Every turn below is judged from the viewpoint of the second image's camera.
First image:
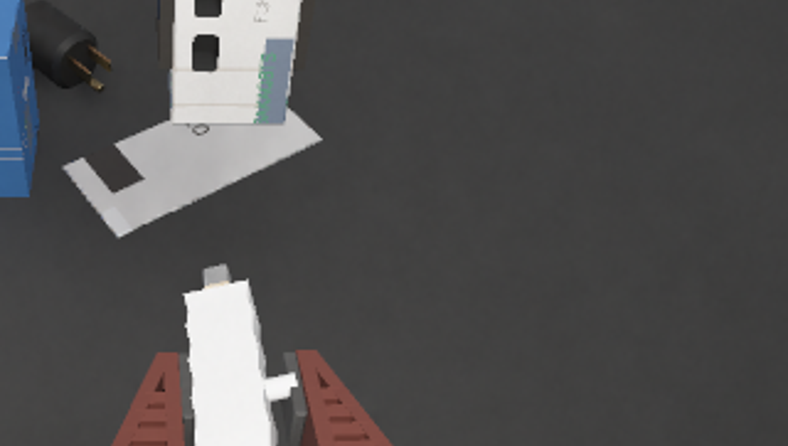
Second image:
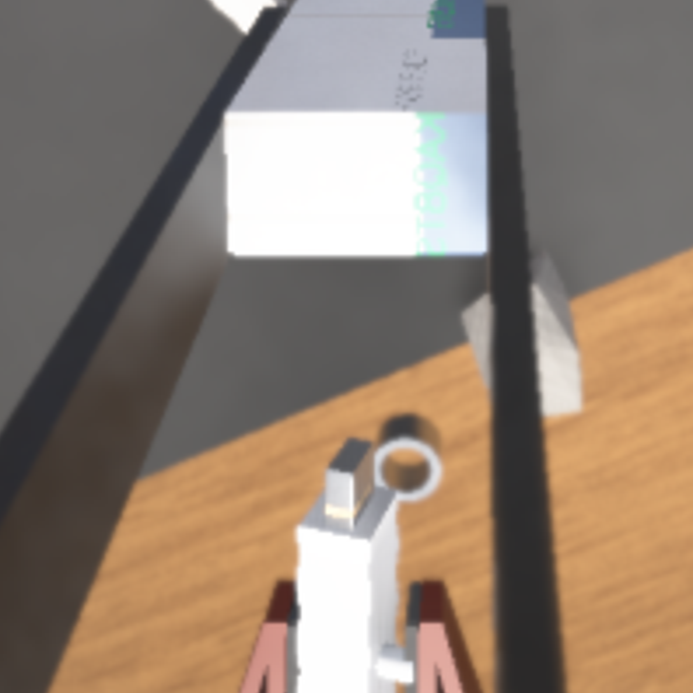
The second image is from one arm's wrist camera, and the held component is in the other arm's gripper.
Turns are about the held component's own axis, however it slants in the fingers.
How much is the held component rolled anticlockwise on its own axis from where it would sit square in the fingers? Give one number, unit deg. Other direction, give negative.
-16

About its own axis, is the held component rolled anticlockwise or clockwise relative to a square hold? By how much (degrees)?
16° clockwise
